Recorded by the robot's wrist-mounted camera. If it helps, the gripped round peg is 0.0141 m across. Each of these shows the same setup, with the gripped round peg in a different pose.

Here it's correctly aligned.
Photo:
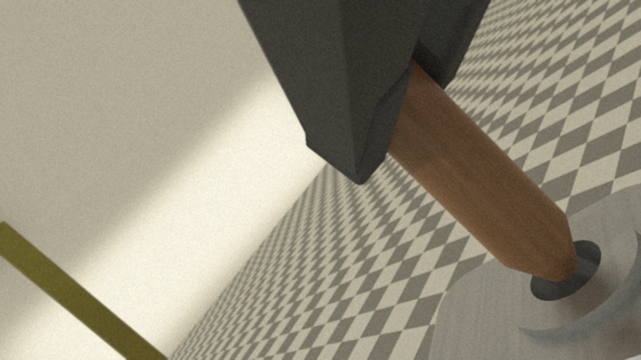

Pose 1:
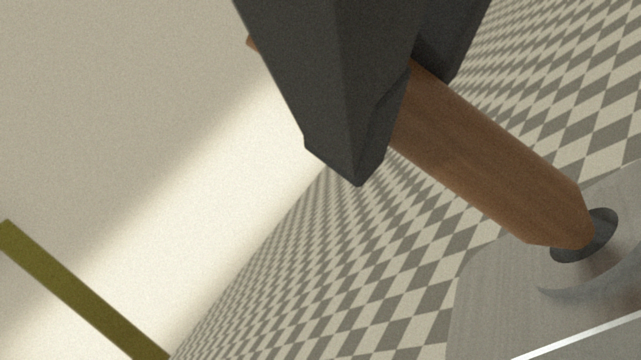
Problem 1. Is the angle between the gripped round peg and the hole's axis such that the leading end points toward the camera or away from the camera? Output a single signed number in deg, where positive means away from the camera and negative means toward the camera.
+5

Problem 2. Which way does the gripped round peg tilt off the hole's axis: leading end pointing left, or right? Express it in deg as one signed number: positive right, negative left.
+8

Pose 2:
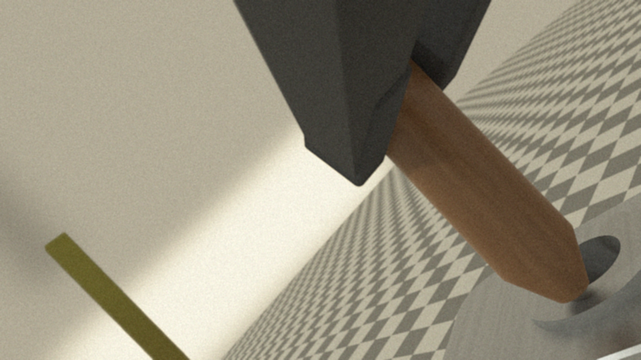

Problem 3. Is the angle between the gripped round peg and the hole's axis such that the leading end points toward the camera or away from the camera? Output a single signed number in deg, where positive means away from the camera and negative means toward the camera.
-6

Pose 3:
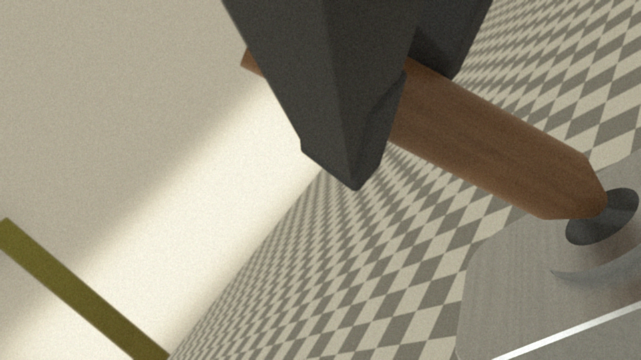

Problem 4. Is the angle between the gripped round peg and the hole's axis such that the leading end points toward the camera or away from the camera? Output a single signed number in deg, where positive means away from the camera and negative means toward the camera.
+11

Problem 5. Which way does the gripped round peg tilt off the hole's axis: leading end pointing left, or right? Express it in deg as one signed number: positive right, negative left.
+15

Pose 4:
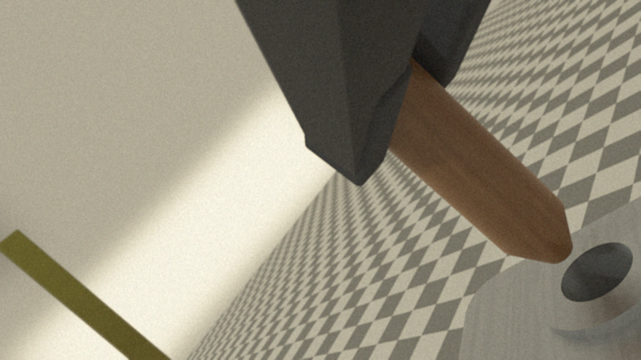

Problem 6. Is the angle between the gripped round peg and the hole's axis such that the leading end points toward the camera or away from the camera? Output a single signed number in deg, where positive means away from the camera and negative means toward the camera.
+8

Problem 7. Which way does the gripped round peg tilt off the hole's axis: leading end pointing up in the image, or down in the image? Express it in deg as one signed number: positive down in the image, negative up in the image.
-1

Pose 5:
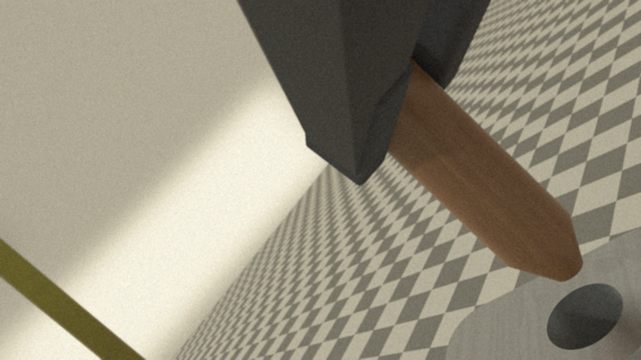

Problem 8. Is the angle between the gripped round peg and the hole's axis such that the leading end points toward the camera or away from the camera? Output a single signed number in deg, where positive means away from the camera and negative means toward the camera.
-2

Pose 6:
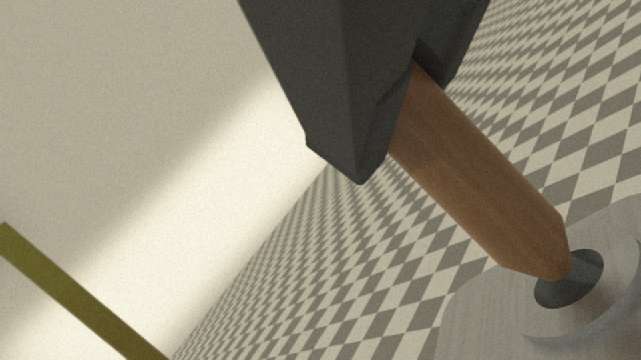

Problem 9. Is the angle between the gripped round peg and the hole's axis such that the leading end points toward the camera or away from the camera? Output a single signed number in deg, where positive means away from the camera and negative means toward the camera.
+2

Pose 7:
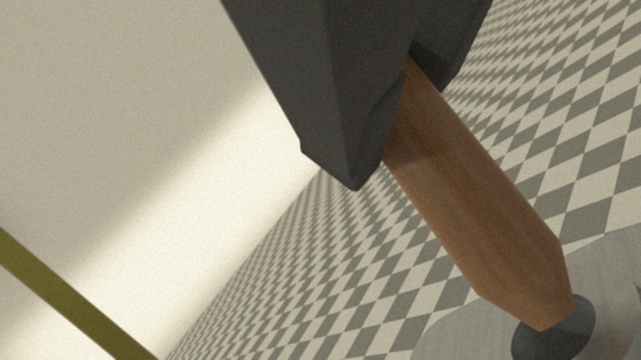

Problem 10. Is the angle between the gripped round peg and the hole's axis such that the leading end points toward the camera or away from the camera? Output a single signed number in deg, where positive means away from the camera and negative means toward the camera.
-29

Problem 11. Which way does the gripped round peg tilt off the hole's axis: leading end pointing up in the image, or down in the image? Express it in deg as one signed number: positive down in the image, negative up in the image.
+10
